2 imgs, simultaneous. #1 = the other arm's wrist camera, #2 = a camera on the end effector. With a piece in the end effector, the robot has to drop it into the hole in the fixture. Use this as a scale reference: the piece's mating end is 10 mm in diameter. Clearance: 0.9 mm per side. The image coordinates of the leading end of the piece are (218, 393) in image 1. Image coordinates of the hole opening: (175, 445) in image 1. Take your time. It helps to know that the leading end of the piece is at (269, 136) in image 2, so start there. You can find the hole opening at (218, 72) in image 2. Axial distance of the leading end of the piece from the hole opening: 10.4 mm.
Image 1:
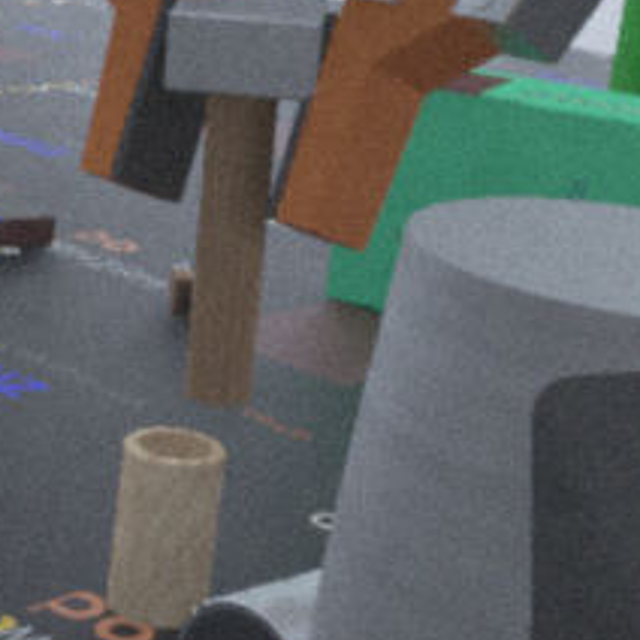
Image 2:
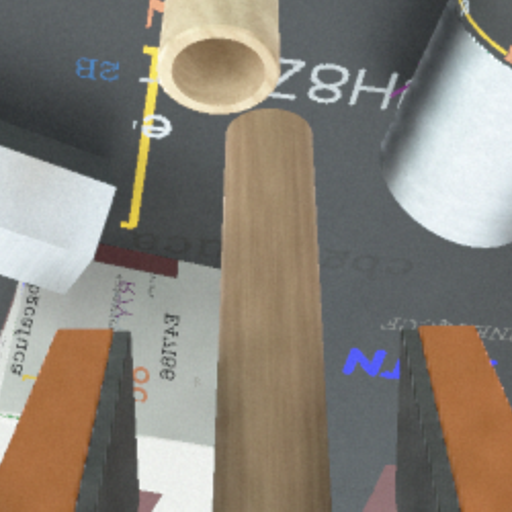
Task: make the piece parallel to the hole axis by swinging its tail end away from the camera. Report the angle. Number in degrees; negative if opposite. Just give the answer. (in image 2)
-4.1
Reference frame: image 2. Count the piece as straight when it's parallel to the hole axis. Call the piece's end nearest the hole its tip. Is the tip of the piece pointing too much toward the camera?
Yes
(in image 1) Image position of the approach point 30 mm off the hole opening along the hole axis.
(198, 258)
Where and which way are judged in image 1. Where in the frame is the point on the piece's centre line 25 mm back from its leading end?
(231, 235)
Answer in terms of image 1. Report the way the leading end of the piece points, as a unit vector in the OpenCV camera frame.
[-0.03, 0.93, 0.36]
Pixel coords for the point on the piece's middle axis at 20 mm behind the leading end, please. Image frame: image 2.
(270, 301)
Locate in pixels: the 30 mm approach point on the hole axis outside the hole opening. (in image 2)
(207, 290)
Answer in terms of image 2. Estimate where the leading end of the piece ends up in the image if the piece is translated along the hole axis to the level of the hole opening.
(268, 72)
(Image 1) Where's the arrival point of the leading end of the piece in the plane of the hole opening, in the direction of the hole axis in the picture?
(210, 457)
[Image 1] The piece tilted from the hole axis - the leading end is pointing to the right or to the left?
right
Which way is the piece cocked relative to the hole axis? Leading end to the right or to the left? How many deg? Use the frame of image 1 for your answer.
2.2° right
